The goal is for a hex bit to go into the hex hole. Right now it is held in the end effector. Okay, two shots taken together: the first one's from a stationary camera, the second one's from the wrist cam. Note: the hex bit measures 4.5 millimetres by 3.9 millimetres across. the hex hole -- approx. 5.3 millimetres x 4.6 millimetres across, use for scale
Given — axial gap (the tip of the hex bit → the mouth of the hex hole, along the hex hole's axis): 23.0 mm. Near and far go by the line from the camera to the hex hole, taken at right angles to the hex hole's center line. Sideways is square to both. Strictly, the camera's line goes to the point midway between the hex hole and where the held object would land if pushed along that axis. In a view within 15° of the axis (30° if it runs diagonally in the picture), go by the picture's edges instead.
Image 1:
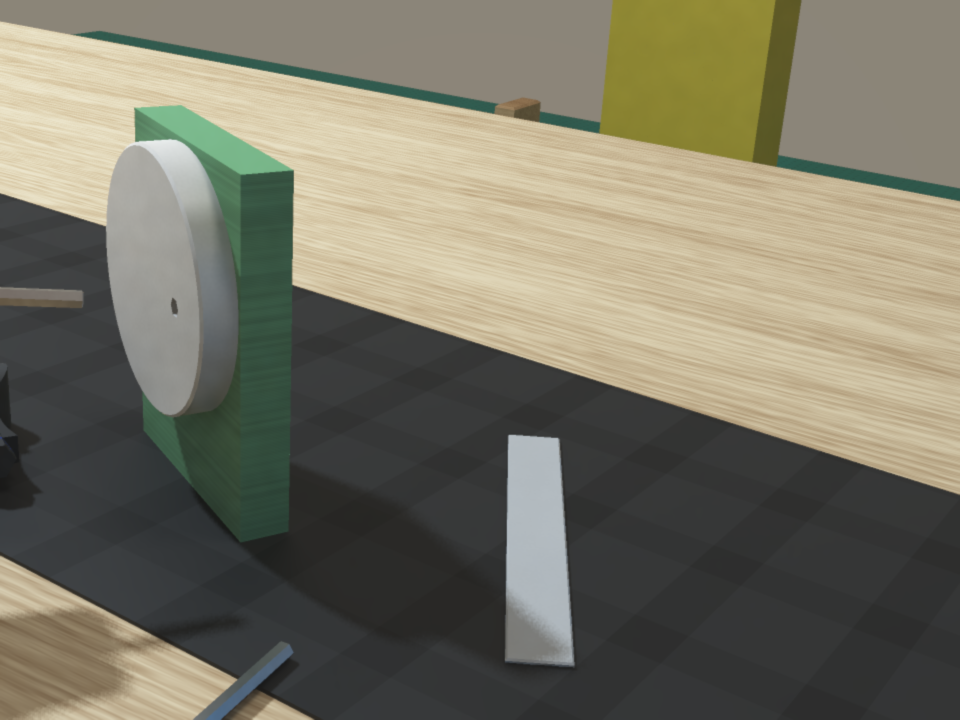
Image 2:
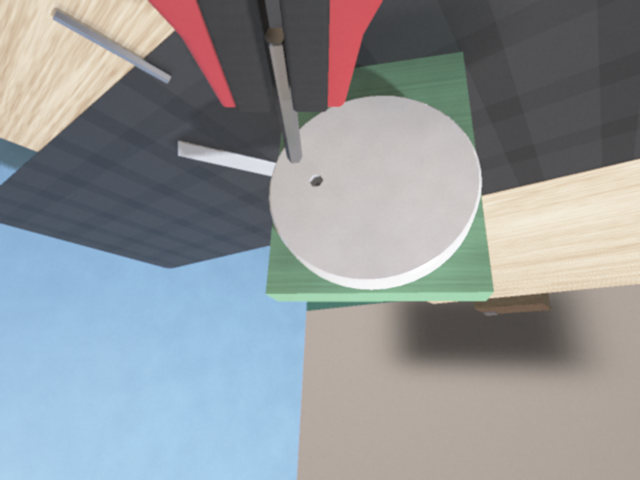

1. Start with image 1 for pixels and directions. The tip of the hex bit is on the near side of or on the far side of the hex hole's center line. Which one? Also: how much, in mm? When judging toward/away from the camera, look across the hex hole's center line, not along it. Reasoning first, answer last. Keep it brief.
Image 1: tip at x=82, y=299, hex hole at x=174, y=307
Image 2: tip at x=294, y=157, hex hole at x=316, y=180
Let g be the gap along the axis, d the offset away from image 1's camera, and s the offset downward in image 1
s ≈ -4.9 mm
In image 1 it looks 21.0 mm out along the axis: 0.95 g + 0.32 d = 21.0
In image 2 it looks -2.7 mm across the axis (right is positive): 1.0 d + 0.07 s = -2.7
Solving: g = 22.9 mm, d = -2.4 mm
Answer: 2.4 mm to the near side
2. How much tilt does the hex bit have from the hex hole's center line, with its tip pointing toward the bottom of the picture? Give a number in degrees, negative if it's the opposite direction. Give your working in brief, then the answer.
Tip at x=82, y=299
10 mm back along its center line: x=39, y=297
If it were straight, that would be at x=41, y=304
The difference has a component of 7.1 px toward the top of the picture
At about 4.22 px/mm, that's 7.1 / 4.22 = 1.7 mm
Its rear end leans asin(1.7 / 10) = 10° that way, so its tip points toward the bottom of the picture
Answer: 10
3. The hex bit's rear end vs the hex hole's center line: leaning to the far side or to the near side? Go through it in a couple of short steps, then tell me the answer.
Tip at x=82, y=299
10 mm back along its center line: x=39, y=297
If it were straight, that would be at x=41, y=304
The difference has a component of 1.8 px to the far side
At about 1.03 px/mm, that's 1.8 / 1.03 = 1.7 mm
Its rear end leans asin(1.7 / 10) = 10° that way, so its tip points to the near side
Answer: Far side
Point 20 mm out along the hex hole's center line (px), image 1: x=95, y=318
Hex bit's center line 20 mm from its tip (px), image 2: x=288, y=116
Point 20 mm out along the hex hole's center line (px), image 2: x=300, y=147
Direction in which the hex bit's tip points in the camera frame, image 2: [0.00, 0.27, 0.96]
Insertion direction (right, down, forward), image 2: [0.22, 0.36, 0.91]
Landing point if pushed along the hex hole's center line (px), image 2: x=314, y=194
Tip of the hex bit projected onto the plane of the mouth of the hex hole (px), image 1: x=174, y=287
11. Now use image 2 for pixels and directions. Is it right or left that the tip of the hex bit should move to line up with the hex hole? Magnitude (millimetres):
2.8 mm right
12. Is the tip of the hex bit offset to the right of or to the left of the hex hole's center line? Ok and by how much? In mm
2.8 mm left
